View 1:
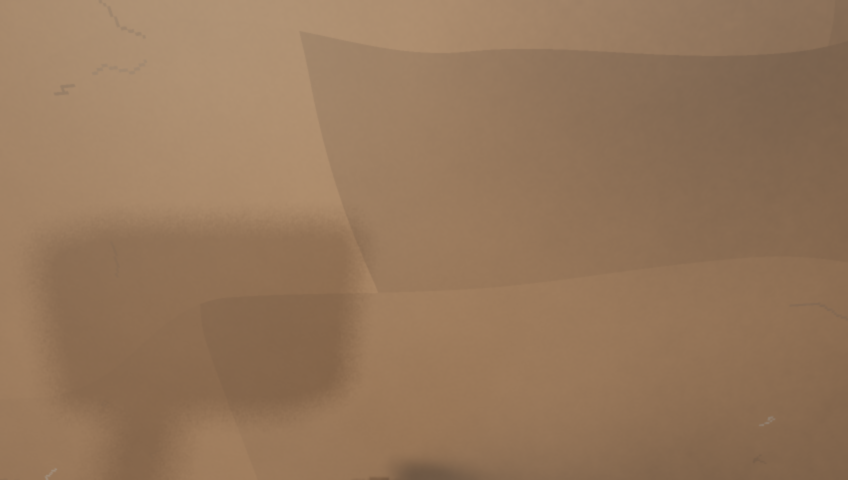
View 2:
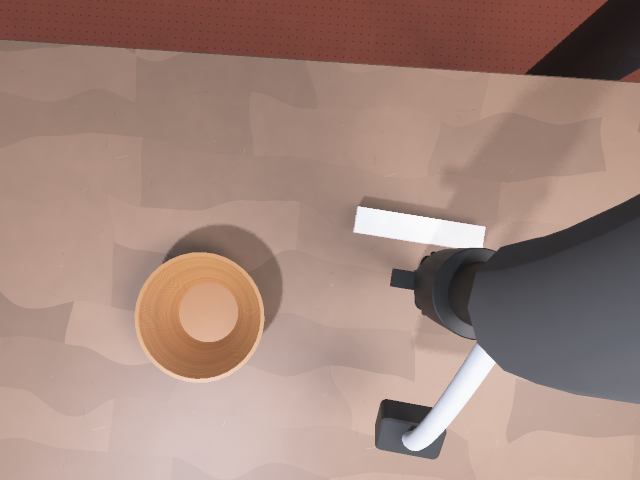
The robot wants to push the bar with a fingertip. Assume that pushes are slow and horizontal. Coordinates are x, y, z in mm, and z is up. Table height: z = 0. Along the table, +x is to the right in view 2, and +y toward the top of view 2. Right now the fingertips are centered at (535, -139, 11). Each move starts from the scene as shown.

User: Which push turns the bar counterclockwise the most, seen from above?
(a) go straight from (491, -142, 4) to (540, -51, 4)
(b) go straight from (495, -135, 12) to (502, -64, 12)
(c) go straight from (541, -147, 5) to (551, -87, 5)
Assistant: (c)

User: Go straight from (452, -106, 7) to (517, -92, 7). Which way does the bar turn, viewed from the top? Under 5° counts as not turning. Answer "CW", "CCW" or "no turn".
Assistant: CW

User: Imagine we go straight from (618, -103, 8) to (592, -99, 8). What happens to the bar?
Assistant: It slides along with almost no turn.
